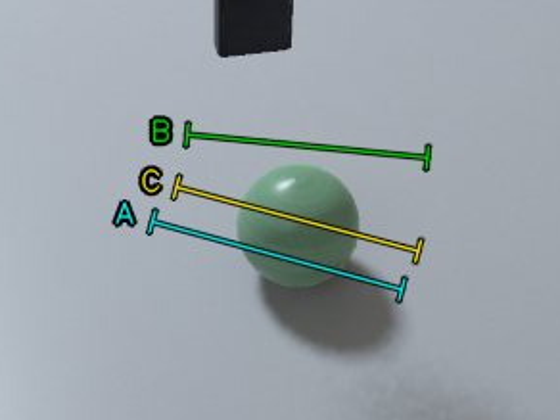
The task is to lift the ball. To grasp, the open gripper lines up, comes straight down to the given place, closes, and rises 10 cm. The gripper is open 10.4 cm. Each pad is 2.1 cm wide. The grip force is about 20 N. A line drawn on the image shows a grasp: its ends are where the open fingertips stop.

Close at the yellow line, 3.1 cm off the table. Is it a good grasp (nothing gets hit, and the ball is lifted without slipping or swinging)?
Yes
